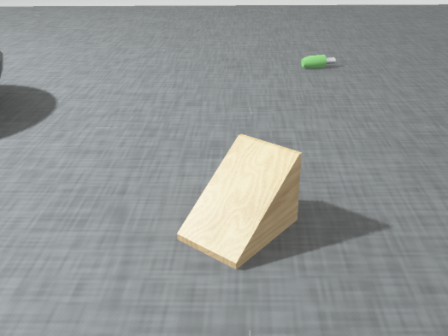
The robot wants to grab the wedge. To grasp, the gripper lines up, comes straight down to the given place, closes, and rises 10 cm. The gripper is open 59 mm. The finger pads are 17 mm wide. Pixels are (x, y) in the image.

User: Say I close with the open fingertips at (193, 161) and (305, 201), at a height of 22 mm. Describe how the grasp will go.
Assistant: It's held firmly, and lifts cleanly.
